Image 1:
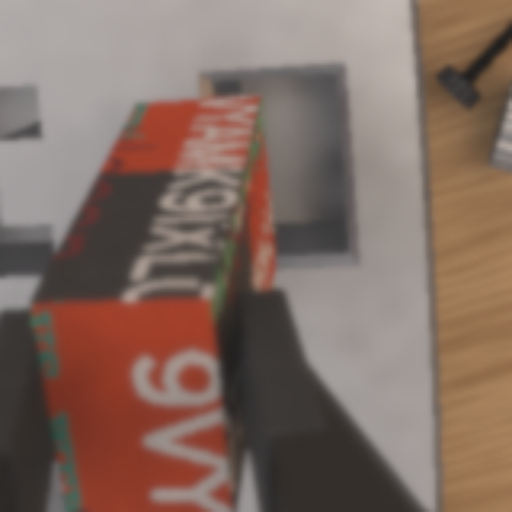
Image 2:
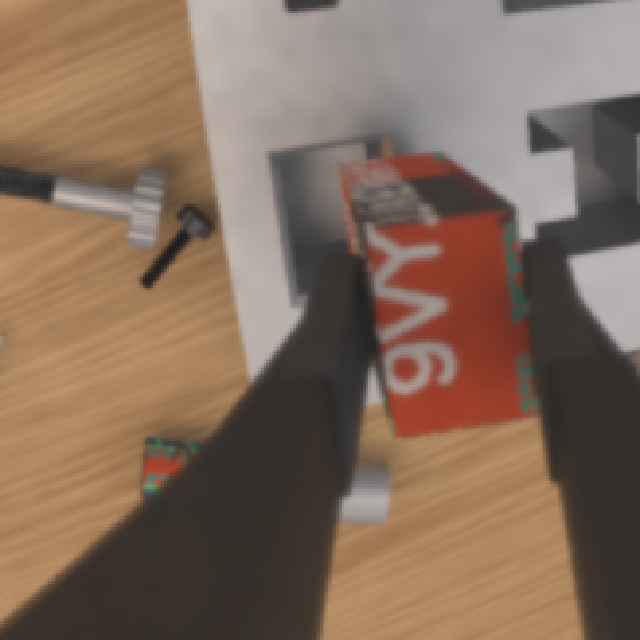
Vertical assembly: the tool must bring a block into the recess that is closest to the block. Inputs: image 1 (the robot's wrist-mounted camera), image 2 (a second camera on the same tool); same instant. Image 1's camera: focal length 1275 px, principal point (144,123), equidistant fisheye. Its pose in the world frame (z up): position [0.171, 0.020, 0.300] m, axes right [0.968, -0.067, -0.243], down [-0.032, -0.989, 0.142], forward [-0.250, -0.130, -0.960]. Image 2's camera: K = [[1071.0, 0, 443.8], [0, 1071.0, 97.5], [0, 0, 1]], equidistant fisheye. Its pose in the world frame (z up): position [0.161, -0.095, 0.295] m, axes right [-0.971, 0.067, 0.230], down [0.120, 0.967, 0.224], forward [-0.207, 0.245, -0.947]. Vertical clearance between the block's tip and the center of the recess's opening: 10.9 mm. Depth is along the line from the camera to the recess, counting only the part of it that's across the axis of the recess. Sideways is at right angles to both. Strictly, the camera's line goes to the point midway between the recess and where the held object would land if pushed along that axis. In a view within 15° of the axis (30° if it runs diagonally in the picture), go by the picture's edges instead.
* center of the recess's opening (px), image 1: (279,169)
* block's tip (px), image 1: (207,185)
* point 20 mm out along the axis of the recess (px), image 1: (261,192)
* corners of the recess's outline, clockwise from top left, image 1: (209,82), (335,74), (348,256), (224,261)
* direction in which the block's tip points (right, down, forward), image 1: [0.16, -0.32, 0.94]
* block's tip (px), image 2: (398,231)
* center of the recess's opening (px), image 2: (339,222)
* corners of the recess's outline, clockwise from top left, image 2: (277,158), (382,142), (399,282), (299,299)
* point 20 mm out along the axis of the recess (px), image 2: (354,257)
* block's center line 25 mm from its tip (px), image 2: (413,256)
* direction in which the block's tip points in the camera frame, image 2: [-0.14, -0.05, 0.99]
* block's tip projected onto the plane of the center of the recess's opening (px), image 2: (388,213)
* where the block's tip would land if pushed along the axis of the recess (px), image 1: (219,173)
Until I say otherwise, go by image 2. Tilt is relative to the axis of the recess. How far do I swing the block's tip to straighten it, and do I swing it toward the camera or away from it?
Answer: 11°, toward the camera
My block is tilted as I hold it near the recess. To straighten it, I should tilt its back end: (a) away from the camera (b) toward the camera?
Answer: a
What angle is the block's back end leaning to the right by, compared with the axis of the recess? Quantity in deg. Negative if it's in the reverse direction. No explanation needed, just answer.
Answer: 0
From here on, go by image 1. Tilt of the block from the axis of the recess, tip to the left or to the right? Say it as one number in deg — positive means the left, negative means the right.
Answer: 5
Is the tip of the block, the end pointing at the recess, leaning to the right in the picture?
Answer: No
